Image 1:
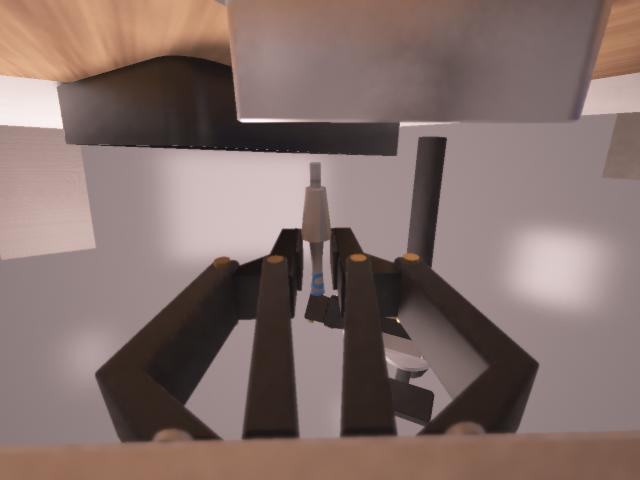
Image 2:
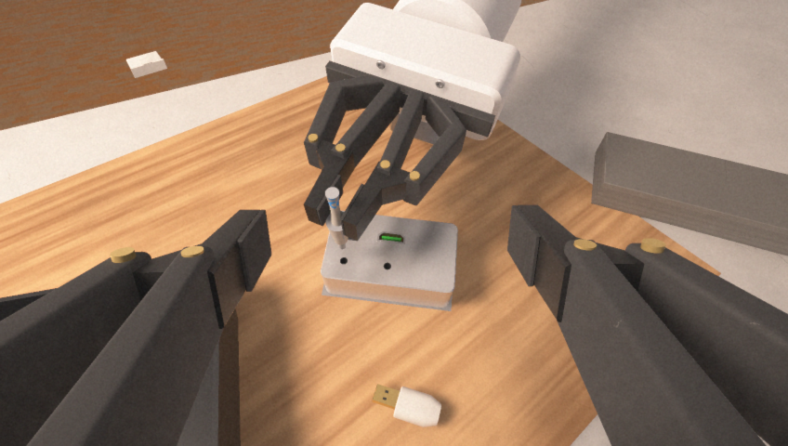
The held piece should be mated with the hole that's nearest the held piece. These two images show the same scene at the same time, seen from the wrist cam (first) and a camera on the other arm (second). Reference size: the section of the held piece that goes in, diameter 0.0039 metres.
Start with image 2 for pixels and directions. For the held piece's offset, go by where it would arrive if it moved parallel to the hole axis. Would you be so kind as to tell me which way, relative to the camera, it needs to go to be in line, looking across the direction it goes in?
Toward the camera
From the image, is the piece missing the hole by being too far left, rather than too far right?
No
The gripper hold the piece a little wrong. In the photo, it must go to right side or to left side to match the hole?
Left side
